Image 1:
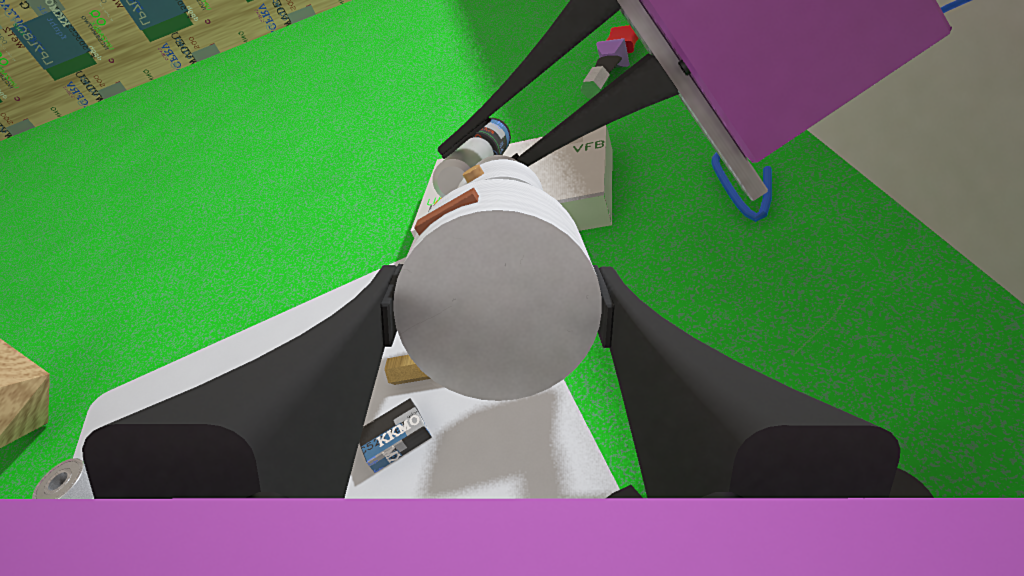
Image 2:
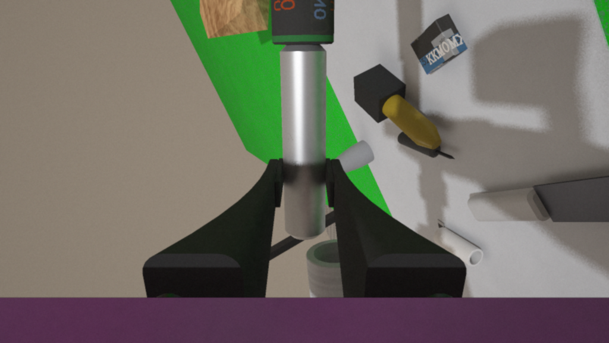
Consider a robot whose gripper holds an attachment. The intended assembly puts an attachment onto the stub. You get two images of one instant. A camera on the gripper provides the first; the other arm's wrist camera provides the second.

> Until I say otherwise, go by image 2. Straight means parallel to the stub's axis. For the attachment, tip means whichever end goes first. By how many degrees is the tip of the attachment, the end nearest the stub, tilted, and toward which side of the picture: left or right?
5° to the left

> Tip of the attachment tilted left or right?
Left

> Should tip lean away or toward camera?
toward

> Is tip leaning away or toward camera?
away

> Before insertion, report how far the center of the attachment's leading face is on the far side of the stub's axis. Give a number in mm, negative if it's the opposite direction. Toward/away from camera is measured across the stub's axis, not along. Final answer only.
-10.9

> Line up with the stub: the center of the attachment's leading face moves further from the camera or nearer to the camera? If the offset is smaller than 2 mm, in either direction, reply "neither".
Further

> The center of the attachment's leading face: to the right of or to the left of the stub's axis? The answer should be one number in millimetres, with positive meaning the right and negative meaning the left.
10.2

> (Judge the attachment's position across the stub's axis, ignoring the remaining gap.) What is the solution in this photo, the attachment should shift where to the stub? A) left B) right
A

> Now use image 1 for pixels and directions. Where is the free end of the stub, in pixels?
(452, 181)

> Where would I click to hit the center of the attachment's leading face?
(498, 185)

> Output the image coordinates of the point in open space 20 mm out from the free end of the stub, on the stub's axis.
(441, 194)

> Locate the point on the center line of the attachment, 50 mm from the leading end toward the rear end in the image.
(498, 230)

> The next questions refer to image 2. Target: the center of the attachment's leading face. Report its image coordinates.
(335, 251)

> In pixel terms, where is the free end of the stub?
(305, 233)

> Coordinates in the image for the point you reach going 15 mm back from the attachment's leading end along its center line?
(339, 293)

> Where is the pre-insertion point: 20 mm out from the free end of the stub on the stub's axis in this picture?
(305, 282)

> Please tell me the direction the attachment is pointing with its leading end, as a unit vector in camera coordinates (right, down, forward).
[-0.09, -0.96, -0.25]

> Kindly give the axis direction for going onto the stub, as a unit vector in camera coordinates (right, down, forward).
[-0.01, -0.95, -0.30]

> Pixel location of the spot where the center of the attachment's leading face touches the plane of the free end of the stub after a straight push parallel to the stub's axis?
(335, 249)

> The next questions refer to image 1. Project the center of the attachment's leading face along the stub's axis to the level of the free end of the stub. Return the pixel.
(499, 184)

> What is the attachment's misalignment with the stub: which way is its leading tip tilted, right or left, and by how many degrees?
Left, 5 degrees

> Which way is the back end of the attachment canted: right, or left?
It's canted right.

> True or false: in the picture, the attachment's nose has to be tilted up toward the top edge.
False
